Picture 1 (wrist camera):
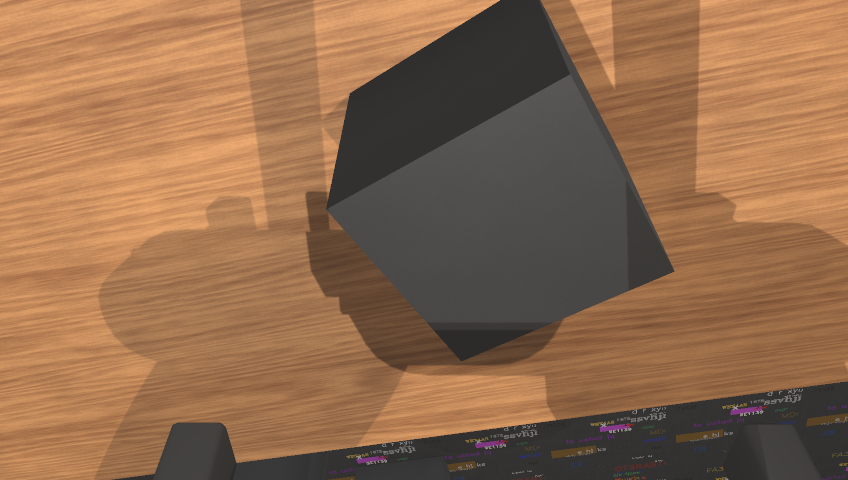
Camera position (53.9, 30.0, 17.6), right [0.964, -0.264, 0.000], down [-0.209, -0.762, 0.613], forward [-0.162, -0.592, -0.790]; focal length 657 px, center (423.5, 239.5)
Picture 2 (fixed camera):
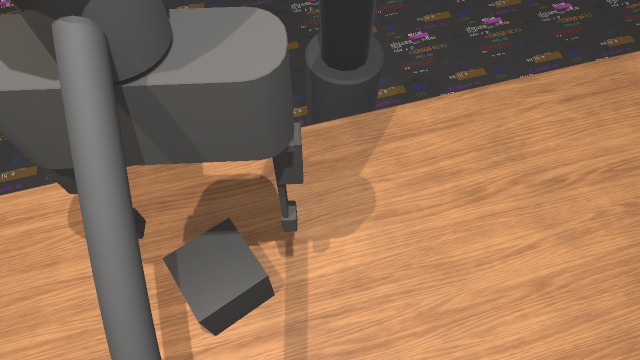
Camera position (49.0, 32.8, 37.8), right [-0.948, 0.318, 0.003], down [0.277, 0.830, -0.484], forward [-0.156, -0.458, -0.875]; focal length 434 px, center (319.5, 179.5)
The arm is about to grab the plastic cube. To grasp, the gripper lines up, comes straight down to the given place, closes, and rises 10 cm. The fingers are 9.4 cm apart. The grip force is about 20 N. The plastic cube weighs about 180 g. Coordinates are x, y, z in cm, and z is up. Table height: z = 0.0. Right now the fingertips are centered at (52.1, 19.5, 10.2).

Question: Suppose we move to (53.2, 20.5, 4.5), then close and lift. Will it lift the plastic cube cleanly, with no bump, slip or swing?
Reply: Yes.

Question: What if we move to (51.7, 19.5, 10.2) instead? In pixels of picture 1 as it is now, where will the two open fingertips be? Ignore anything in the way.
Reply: (212, 447) and (708, 448)

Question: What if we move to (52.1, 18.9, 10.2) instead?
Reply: (244, 460) and (730, 462)

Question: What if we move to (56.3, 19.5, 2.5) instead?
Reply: (440, 174) and (786, 175)

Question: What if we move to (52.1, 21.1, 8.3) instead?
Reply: (219, 314) and (695, 315)

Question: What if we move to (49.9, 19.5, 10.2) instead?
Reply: (127, 462) and (611, 463)

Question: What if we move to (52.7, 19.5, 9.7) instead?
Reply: (268, 416) and (754, 417)
